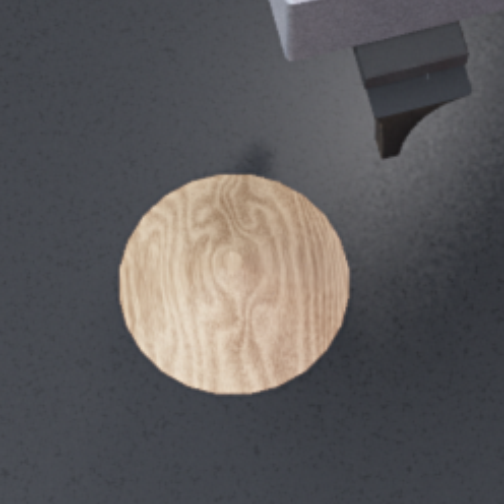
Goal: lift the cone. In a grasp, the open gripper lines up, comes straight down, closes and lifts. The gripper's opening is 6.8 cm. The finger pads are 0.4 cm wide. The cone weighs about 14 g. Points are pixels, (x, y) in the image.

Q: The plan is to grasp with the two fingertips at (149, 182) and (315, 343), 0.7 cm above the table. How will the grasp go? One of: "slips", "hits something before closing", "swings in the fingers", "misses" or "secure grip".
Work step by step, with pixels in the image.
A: Way in: clear.
The fingers overlap it by 1.2 cm from their tips.
They meet a corner or a slope.
That's too steep for friction to hold.
Answer: slips
